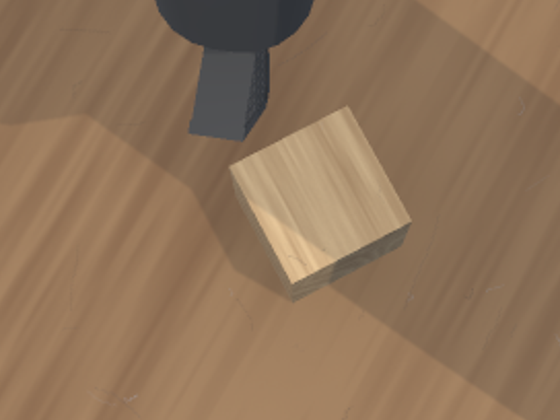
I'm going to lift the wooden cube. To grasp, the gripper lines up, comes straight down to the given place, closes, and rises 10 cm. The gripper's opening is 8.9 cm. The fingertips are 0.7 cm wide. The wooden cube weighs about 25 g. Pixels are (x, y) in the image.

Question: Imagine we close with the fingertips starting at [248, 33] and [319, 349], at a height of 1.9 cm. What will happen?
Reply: It's held firmly, and lifts cleanly.
